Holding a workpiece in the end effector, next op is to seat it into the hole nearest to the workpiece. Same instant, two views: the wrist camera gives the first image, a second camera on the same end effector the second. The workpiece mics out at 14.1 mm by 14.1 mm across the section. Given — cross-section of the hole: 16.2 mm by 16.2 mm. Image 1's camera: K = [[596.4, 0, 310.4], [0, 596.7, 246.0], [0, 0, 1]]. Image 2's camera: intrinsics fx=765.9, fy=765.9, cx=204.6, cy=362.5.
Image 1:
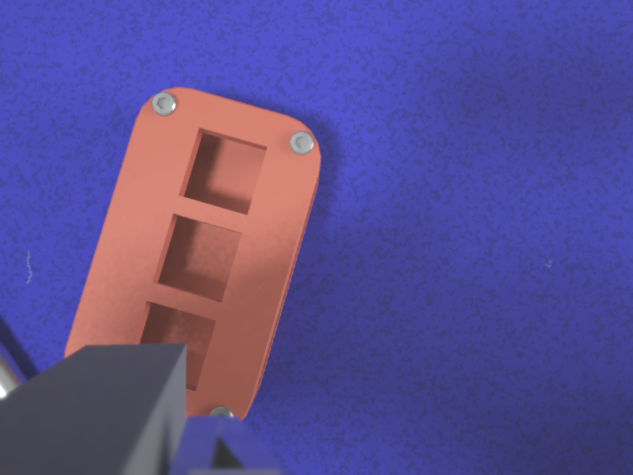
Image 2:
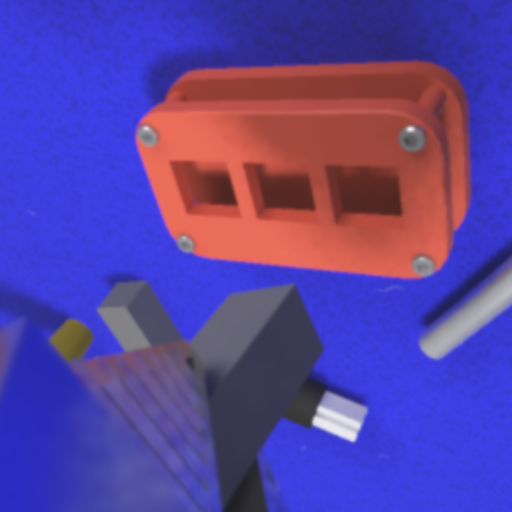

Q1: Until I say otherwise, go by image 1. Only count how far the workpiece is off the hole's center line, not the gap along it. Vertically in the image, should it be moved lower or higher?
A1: Higher
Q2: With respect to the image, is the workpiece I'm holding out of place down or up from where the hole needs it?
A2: down
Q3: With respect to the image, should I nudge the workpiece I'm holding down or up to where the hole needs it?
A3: up
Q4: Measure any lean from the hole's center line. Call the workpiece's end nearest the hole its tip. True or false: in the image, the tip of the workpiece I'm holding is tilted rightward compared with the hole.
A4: False
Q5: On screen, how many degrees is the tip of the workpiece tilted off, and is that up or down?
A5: 2°, up
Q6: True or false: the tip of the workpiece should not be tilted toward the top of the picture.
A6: True
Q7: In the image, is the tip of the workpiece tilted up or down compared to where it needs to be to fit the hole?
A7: up
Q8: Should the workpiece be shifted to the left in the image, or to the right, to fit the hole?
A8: It should be shifted to the left.
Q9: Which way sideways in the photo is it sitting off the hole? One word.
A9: right
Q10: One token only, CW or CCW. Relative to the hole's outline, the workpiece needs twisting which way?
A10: CW
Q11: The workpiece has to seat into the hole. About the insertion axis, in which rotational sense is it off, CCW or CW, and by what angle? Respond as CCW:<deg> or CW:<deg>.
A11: CCW:16
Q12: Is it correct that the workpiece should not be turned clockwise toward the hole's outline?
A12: No
